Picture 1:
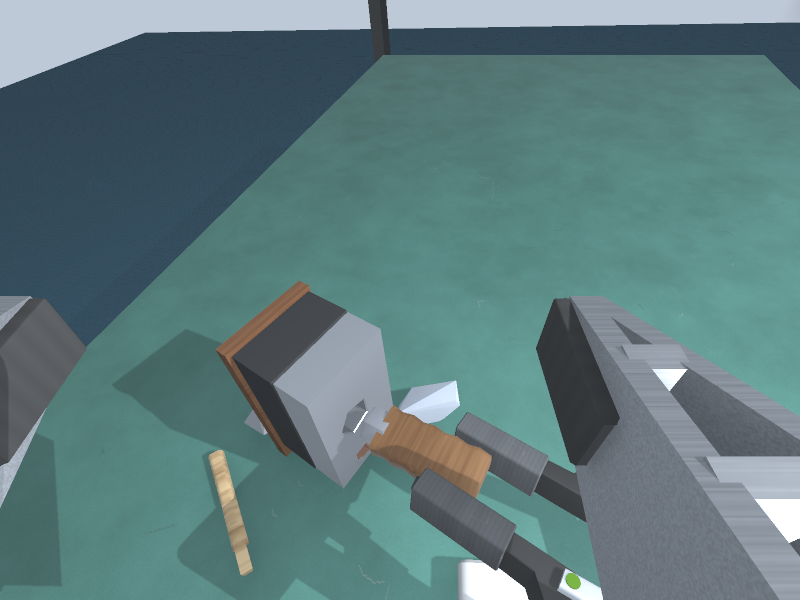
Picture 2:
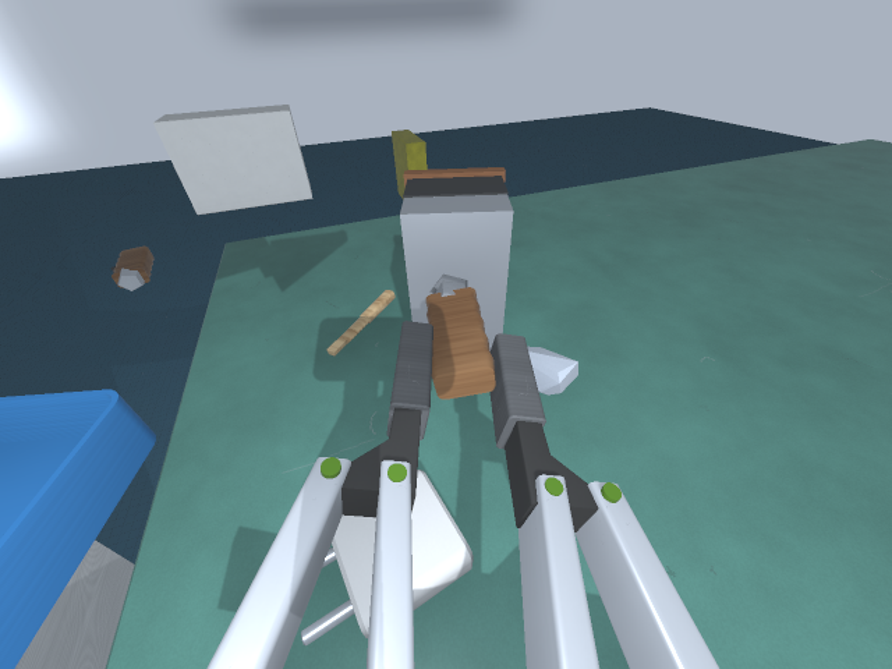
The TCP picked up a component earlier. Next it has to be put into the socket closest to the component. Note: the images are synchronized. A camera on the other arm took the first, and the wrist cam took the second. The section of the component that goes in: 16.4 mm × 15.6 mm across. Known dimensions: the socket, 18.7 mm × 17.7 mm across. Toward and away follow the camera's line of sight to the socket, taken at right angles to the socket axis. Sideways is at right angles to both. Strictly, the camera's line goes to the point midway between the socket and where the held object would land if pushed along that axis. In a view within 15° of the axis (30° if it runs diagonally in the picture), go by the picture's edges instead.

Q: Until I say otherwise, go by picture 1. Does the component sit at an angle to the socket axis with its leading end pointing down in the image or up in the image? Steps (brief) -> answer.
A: Leading end at (368, 422)
50 mm back along its center line: (468, 474)
If it were straight, that would be at (464, 483)
The difference has a component of 9.5 px up in the image
At about 2.54 px/mm, that's 9.5 / 2.54 = 3.7 mm
Its tail end leans asin(3.7 / 50) = 4° that way, so its leading end points down in the image
=> down
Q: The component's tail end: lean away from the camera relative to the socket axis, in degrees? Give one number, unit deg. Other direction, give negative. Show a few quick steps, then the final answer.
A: If it were straight, the component would be seen about 67° from end-on
It's seen about 69° from end-on
Its tail end leans 69 - 67 = 2° away from the camera, so its leading end points toward the camera
=> 2
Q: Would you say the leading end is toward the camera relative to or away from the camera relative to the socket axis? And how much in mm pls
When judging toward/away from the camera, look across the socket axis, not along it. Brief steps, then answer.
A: Picture 1: leading end at (368, 422), socket at (355, 417)
Picture 2: leading end at (450, 293), socket at (450, 291)
Let g be the gap along the axis, d the offset away from picture 1's camera, and s the offset downward in picture 1
s ≈ -1.6 mm
In picture 1 it looks 6.2 mm out along the axis: 0.91 g + 0.42 d = 6.2
In picture 2 it looks 0.7 mm out along the axis: 0.55 g + 0.79 d + 0.28 s = 0.7
Solving: g = 9.1 mm, d = -4.8 mm
=> 4.8 mm toward
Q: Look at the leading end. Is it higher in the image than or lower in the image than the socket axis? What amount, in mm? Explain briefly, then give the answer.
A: Leading end at (368, 422), socket at (355, 417)
Gap along the axis ≈ 9.1 mm
Pushed straight in, it lands at (353, 412)
Its miss has a component of 3.6 px up in the image
Scale that way ≈ 2.19 px/mm
Offset = 3.6 / 2.19 = 1.6 mm
=> 1.6 mm higher
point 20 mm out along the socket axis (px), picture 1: (388, 439)
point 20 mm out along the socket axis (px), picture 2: (451, 316)
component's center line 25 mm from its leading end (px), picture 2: (455, 327)
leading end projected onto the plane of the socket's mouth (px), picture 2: (450, 282)
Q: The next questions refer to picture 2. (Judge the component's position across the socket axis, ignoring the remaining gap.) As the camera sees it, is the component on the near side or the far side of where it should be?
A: the near side
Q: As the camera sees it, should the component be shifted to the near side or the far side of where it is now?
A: the far side
